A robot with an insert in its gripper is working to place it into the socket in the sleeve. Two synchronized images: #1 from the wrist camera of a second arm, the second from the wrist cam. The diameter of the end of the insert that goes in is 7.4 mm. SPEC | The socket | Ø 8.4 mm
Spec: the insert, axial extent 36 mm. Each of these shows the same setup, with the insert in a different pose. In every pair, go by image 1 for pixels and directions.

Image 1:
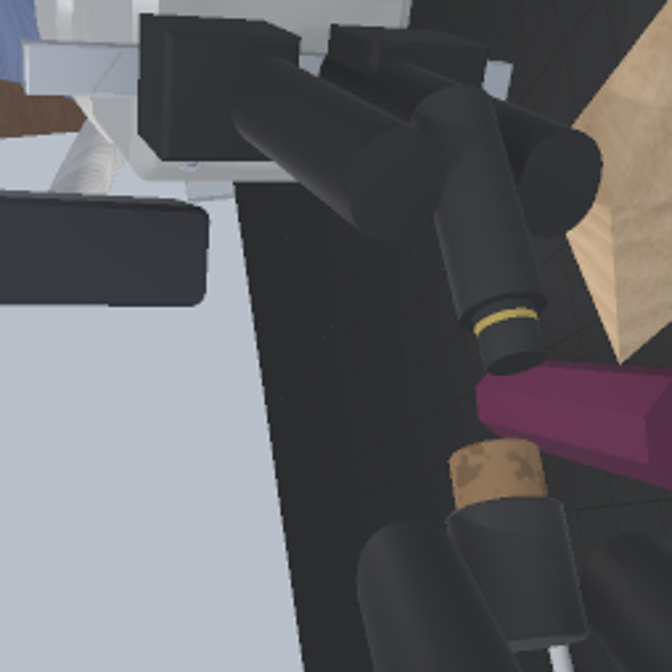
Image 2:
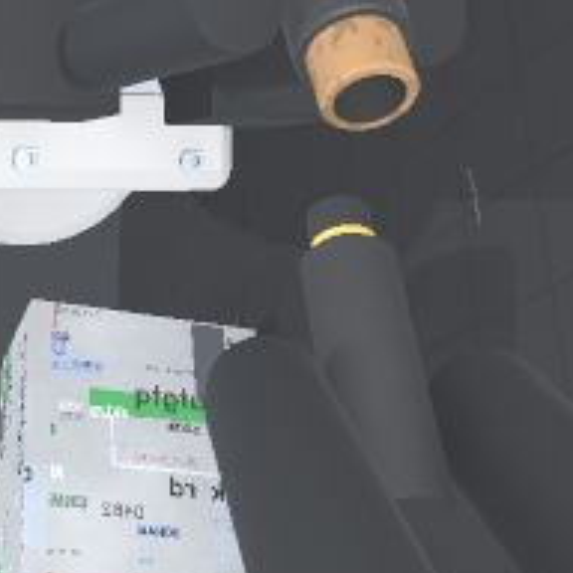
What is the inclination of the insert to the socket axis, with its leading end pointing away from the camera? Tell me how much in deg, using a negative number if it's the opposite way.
+2
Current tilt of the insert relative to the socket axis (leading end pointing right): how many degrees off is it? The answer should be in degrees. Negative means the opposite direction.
+3
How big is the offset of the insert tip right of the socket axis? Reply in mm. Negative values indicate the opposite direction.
+4.7
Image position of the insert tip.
(516, 363)
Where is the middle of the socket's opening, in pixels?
(492, 452)
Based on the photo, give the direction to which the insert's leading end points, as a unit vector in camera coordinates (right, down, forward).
[0.15, 0.92, -0.36]

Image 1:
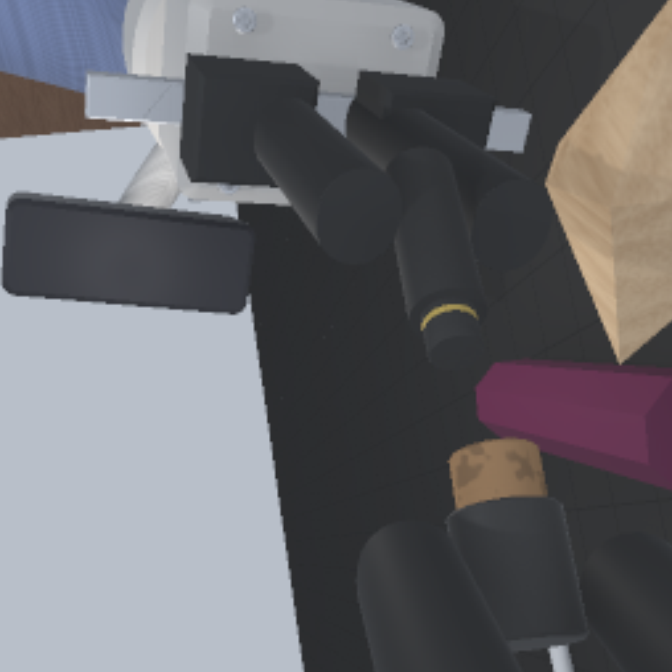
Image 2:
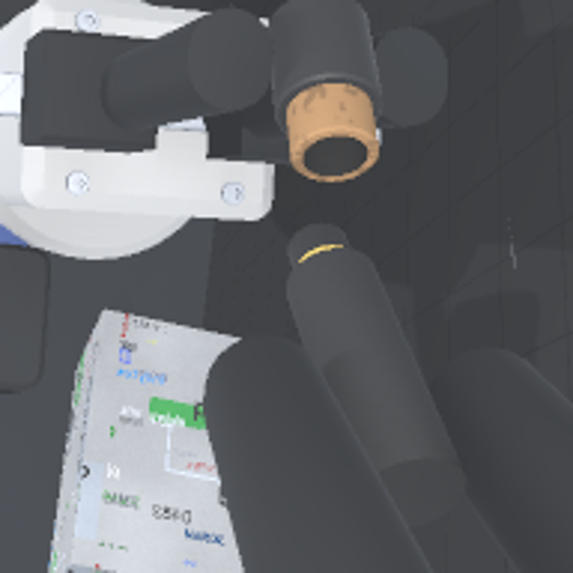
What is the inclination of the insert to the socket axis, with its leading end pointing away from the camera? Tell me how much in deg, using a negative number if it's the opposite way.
-16
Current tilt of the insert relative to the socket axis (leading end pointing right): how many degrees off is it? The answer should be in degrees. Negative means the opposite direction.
+2
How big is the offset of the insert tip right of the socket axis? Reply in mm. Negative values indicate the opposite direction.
-2.4
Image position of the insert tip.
(456, 353)
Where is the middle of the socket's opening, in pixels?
(492, 452)
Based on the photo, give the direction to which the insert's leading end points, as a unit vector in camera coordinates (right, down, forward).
[0.05, 0.78, -0.62]

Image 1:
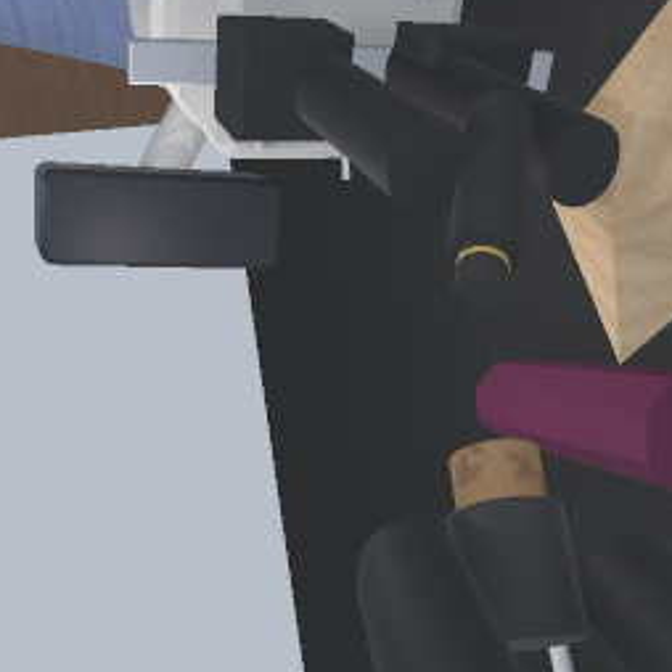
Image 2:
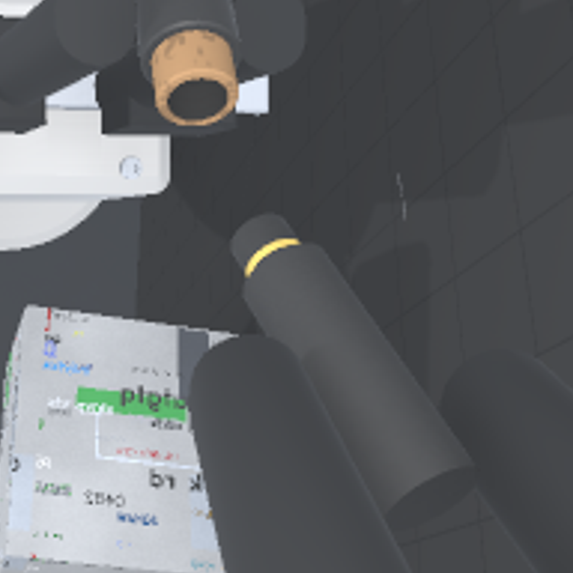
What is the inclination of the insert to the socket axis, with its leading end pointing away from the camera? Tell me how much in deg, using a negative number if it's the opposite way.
-14
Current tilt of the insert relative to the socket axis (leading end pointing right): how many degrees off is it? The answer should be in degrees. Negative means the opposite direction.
-13
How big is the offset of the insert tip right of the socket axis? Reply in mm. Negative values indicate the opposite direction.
+2.1
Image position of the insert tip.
(479, 292)
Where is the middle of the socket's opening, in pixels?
(492, 452)
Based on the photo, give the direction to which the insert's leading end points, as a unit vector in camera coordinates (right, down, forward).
[-0.19, 0.83, -0.52]

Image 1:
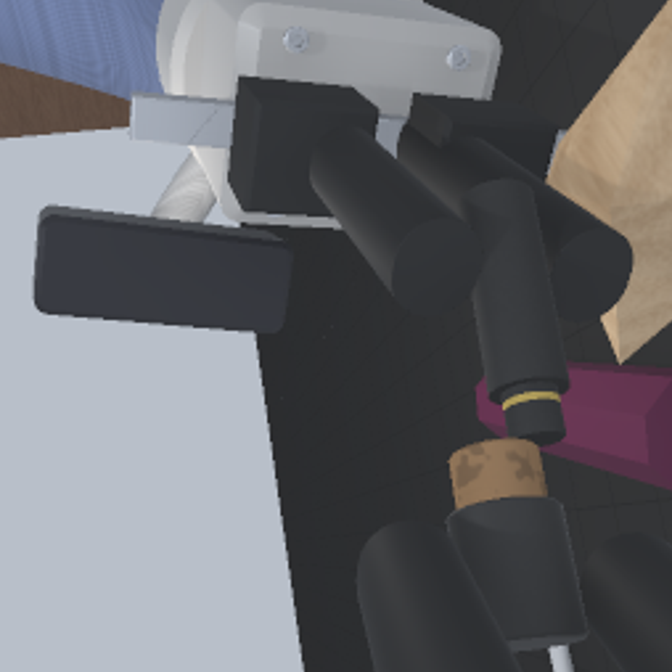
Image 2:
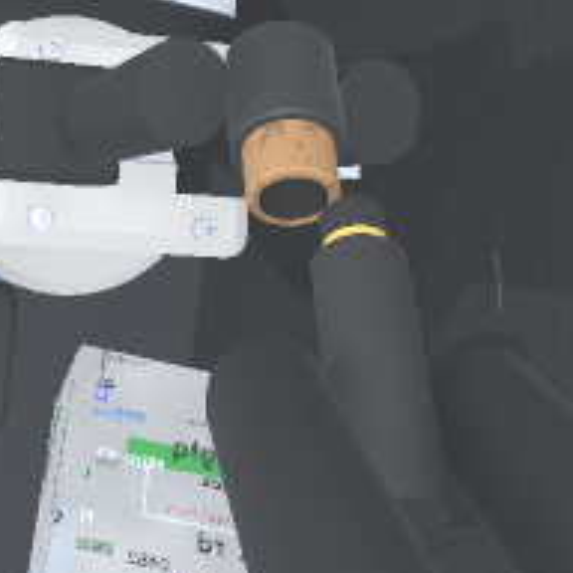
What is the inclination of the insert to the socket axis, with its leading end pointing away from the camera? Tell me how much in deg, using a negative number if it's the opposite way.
+1
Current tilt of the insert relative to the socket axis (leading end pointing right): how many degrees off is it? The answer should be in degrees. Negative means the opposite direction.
-1
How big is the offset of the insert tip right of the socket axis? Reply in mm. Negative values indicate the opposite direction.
+5.8
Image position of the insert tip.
(537, 440)
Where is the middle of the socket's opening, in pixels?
(492, 452)
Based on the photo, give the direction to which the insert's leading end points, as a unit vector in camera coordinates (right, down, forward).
[0.07, 0.93, -0.36]
